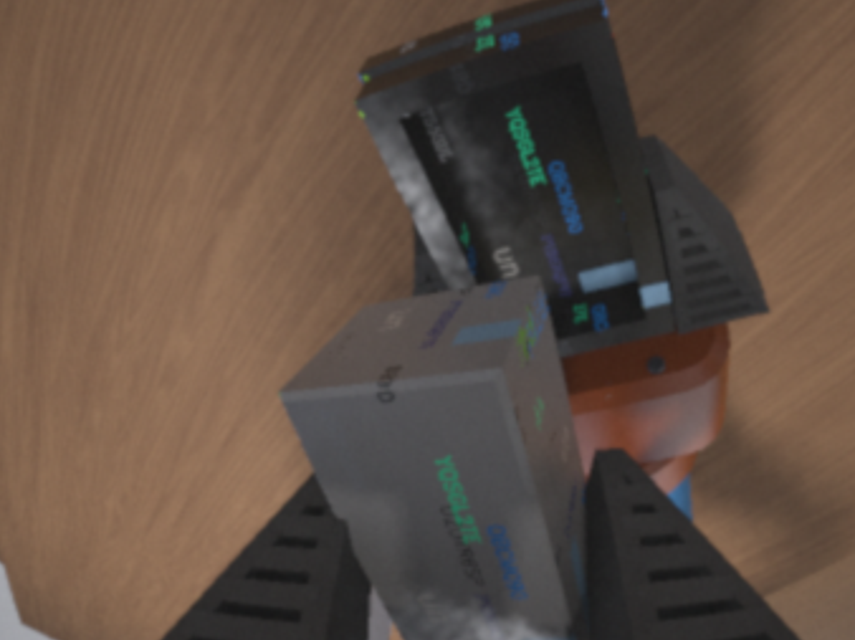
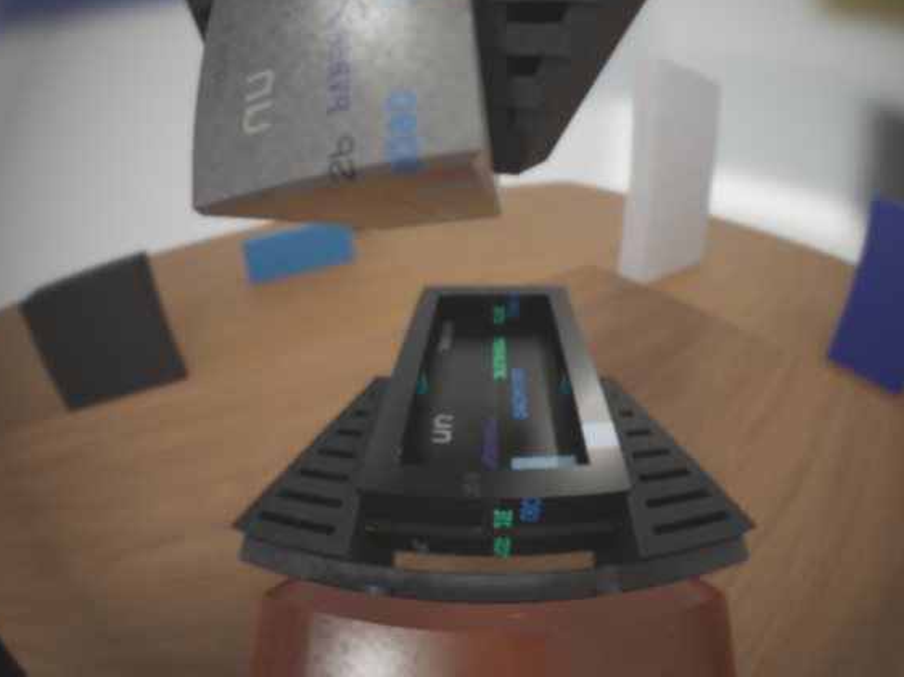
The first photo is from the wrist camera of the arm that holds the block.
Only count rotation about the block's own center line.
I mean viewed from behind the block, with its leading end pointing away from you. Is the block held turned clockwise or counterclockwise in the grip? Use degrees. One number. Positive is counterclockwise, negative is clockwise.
15
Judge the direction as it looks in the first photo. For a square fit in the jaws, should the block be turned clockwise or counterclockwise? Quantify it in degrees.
15 degrees clockwise
